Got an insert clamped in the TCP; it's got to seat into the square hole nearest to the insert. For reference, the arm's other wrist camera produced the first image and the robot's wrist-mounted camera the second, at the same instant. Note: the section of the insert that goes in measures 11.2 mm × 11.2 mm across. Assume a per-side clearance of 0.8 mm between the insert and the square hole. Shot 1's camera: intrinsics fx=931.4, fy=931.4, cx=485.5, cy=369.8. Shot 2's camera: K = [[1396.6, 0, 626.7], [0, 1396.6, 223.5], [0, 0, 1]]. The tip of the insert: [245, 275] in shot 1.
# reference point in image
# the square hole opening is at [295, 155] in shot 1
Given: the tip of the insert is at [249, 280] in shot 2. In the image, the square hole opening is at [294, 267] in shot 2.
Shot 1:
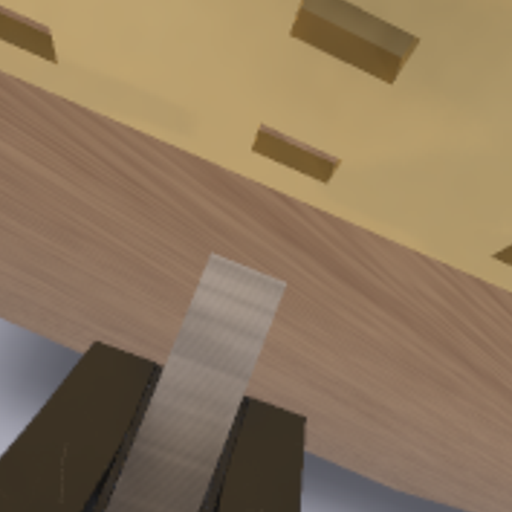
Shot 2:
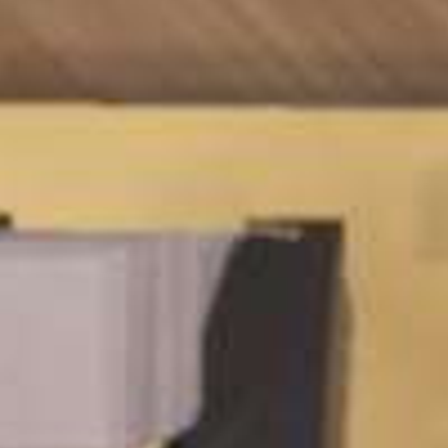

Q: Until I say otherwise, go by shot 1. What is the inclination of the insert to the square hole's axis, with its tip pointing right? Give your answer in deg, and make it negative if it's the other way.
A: 0
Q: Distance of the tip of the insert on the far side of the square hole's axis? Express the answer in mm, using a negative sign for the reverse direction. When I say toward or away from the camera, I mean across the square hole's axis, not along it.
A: +0.1
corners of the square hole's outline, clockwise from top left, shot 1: [260, 123], [342, 160], [327, 184], [250, 150]
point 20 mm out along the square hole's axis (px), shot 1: [248, 273]
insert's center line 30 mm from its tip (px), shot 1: [169, 466]
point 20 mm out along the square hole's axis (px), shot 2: [248, 281]
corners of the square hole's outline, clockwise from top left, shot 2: [244, 216], [345, 218], [344, 318], [244, 317]
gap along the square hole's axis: 20.3 mm
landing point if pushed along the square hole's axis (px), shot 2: [296, 266]
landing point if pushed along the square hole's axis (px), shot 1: [293, 154]
